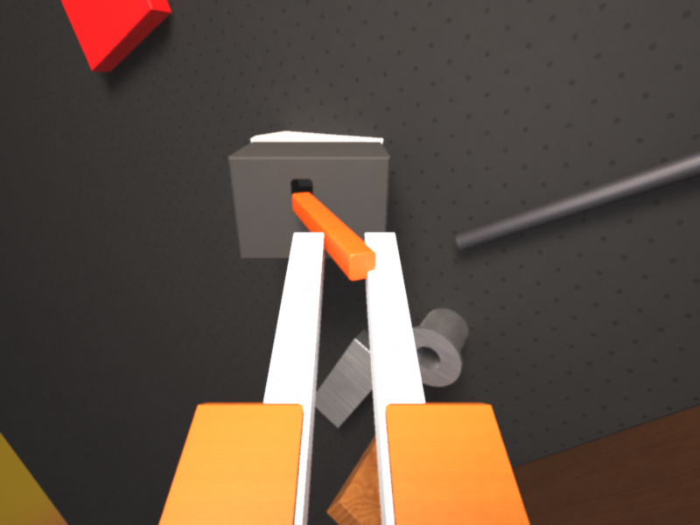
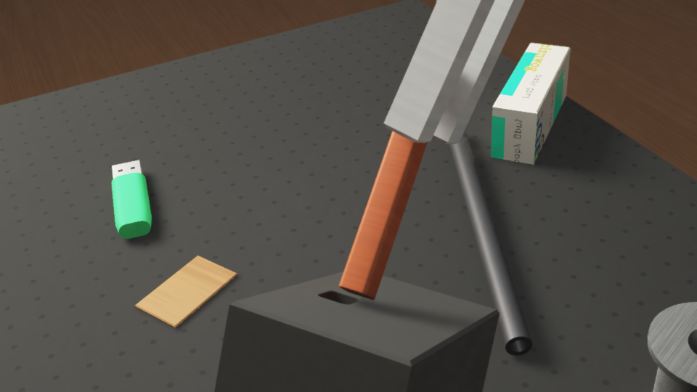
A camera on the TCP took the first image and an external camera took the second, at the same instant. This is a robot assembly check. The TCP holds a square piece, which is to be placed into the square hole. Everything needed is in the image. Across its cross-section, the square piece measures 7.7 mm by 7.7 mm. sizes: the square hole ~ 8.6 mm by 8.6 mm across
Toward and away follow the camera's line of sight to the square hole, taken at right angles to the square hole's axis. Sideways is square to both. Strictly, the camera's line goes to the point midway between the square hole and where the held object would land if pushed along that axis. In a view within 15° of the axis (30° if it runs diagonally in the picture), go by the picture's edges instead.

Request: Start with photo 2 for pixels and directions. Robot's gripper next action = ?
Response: Tilt the square piece's back end 8° left and 19° to the near side, pivoting on its tip. Move the square piece 4 mm left and 2 mm to the far side. Then slide it straight in.
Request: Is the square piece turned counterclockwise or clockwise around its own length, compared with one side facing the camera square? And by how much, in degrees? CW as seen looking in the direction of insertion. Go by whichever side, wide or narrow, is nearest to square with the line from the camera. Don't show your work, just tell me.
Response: 23° clockwise
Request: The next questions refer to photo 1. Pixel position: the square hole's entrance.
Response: (302, 189)
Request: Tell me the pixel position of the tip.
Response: (301, 202)
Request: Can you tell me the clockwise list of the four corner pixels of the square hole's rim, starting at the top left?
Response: (290, 179), (312, 179), (313, 200), (292, 200)
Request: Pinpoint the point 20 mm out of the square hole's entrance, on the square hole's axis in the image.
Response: (296, 204)
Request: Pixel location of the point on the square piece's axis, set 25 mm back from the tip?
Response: (319, 221)
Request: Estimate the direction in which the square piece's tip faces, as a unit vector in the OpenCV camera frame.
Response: [-0.35, -0.39, 0.85]
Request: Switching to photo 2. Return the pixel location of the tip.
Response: (356, 293)
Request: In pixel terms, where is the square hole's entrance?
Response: (339, 297)
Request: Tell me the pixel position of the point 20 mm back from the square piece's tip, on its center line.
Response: (382, 216)
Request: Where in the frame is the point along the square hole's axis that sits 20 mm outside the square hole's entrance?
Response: (354, 218)
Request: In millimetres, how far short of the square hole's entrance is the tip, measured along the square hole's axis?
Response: 2 mm
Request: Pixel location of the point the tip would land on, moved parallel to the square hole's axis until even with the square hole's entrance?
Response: (354, 302)
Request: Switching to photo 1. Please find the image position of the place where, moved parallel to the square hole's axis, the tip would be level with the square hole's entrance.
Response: (302, 200)
